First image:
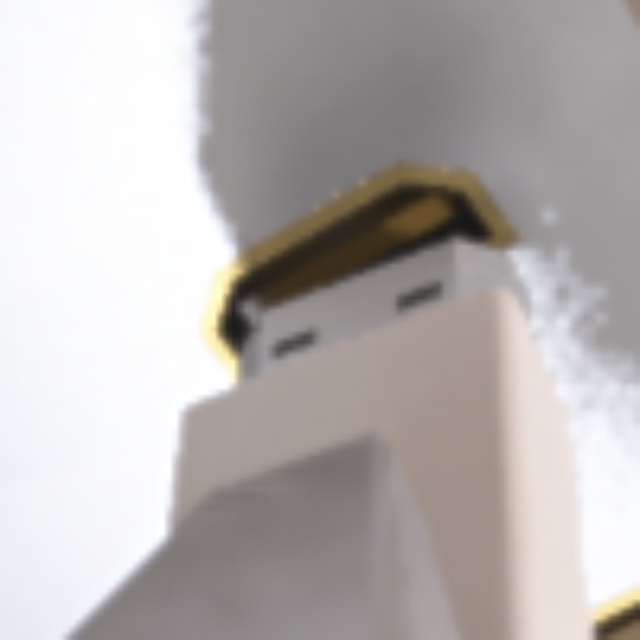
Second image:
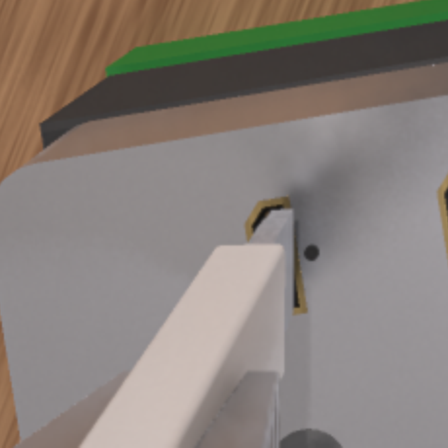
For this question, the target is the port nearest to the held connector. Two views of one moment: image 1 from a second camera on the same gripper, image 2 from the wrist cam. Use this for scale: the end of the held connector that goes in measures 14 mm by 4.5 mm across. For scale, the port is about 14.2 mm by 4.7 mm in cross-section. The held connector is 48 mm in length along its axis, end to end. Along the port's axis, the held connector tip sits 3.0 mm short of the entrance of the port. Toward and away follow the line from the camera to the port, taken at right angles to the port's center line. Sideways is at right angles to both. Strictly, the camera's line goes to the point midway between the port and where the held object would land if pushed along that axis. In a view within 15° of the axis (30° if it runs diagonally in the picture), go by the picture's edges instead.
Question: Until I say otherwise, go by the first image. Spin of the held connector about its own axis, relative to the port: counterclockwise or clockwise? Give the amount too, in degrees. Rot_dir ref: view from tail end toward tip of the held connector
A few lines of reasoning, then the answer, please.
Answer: Across its tip, its midline runs from [242, 363] to [515, 260]
Matched to the port, that would run from [254, 381] to [504, 241]
So it's rolled about 9° clockwise
=> 9° clockwise
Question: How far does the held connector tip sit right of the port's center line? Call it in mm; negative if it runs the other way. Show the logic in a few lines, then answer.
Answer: Tip at [377, 312], port at [342, 269]
Gap along the axis ≈ 3.0 mm
Pushed straight in, it lands at [379, 282]
Its miss has a component of 37.2 px right
Scale that way ≈ 20.96 px/mm
Offset = 37.2 / 20.96 = 1.8 mm
=> 1.8
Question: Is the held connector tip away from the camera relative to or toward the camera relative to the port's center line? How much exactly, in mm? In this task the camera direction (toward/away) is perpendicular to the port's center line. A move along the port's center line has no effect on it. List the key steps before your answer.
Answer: The first image: tip at [377, 312], port at [342, 269]
The second image: tip at [276, 262], port at [274, 258]
Let g be the gap along the axis, d the offset away from the first image's camera, and s the offset to the right in the first image
s ≈ 1.8 mm
In the first image it looks 1.8 mm out along the axis: 0.46 g + 0.89 d - 0.01 s = 1.8
In the second image it looks 0.3 mm out along the axis: 0.59 g - 0.05 d - 0.81 s = 0.3
Solving: g = 3.0 mm, d = 0.5 mm
=> 0.5 mm away
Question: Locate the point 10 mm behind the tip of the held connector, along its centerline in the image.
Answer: [376, 427]
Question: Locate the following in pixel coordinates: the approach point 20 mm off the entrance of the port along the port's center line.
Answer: [325, 492]
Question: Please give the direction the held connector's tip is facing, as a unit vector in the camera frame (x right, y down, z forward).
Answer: [-0.03, -0.63, 0.78]
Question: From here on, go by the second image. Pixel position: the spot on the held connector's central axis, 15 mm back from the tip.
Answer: [231, 343]
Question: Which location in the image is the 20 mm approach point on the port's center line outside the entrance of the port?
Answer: [206, 370]
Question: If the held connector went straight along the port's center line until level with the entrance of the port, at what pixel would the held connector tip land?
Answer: [284, 248]
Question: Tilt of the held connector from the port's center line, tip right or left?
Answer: Left
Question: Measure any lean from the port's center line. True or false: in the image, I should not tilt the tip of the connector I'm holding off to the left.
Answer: True
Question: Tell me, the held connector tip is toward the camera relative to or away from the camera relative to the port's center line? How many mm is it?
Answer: 1.8 mm toward
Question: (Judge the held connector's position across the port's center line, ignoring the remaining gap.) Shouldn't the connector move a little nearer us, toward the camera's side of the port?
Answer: No
